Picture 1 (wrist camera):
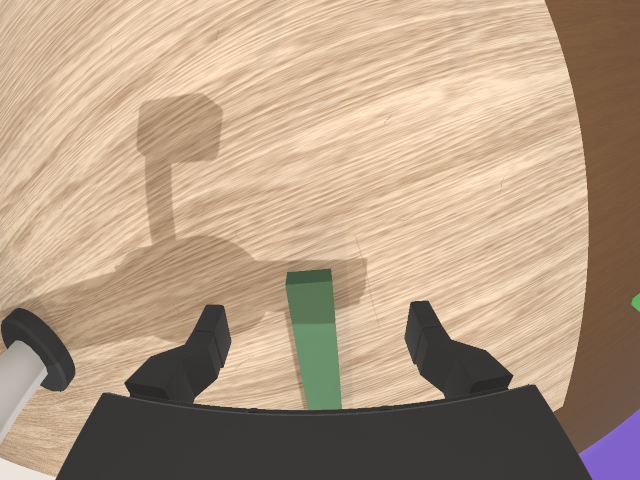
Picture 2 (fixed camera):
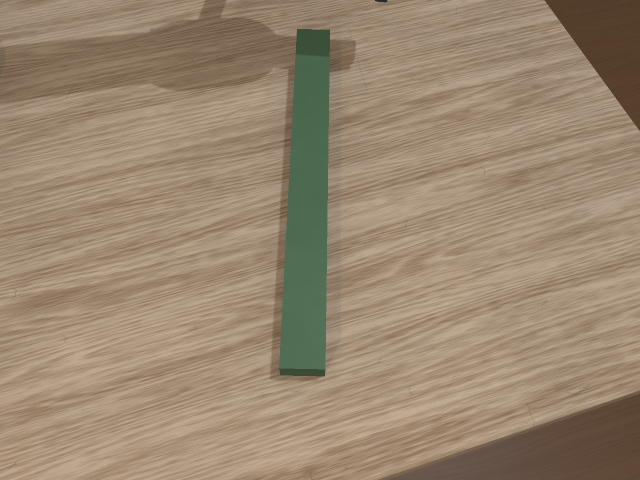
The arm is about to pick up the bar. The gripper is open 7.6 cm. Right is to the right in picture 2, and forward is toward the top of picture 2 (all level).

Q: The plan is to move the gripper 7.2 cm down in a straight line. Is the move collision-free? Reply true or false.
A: false
